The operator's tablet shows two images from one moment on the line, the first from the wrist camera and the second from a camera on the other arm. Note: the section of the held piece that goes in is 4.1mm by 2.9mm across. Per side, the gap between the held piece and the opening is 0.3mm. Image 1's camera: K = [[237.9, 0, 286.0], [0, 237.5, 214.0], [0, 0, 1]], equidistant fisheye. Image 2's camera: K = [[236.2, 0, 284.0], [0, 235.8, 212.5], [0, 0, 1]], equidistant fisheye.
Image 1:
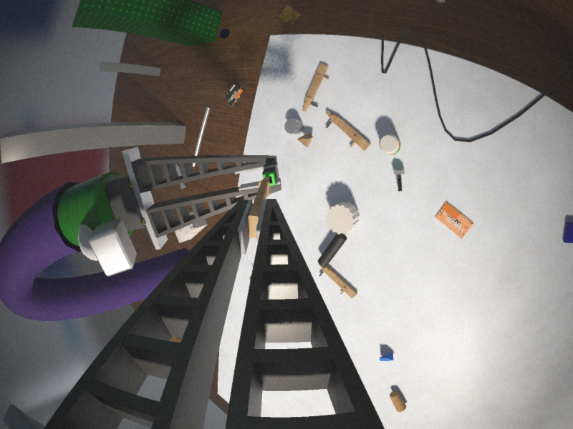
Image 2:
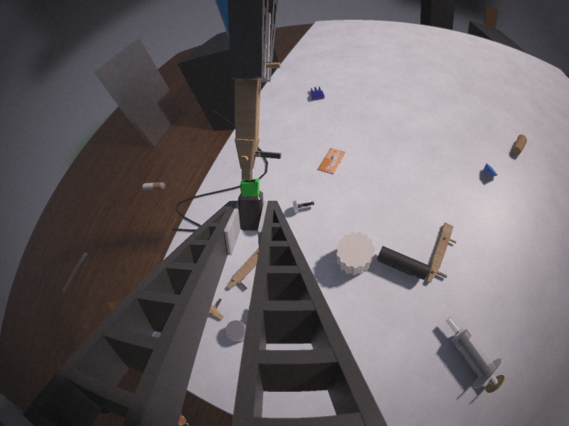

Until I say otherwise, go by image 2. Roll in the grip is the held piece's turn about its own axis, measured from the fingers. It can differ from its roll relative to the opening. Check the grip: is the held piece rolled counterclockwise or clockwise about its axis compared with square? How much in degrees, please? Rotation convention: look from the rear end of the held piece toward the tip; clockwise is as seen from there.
Unclear from this view: probably between 19° clockwise and 19° counterclockwise. I'd look again from closer, or from another side.
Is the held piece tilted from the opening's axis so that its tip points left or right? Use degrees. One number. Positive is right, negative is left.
-3
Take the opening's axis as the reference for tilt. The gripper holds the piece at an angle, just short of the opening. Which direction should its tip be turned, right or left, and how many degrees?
Right, 3 degrees
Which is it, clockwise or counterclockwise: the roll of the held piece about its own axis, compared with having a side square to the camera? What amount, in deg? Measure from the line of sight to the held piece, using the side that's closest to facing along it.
Unclear from this view: probably between 40° clockwise and 11° counterclockwise. A closer look or another angle would help.
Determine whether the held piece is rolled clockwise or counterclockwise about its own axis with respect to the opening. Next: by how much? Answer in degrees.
Unclear from this view: probably between 20° clockwise and 19° counterclockwise. A closer look or another angle would help.
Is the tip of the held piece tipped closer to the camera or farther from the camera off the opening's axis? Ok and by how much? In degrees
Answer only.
Farther, 1°
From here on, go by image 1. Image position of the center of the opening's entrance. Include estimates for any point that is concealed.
(269, 180)
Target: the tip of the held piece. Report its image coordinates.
(266, 179)
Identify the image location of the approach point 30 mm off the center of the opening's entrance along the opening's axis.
(264, 194)
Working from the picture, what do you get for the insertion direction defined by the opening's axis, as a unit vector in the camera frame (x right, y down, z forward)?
[0.02, -0.40, 0.91]
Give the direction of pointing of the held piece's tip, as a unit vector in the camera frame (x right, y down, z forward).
[0.02, -0.45, 0.89]
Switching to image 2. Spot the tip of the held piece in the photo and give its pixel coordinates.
(247, 179)
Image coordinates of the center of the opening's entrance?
(249, 180)
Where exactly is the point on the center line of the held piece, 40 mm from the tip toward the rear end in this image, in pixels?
(247, 86)
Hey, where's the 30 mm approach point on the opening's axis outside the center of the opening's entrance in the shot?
(246, 113)
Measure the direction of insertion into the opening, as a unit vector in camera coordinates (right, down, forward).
[0.00, 0.89, 0.45]
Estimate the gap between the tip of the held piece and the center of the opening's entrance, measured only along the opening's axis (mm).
1 mm
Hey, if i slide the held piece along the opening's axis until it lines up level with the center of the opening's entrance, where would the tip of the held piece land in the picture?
(247, 181)
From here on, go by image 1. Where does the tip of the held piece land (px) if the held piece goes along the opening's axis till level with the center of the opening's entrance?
(267, 179)
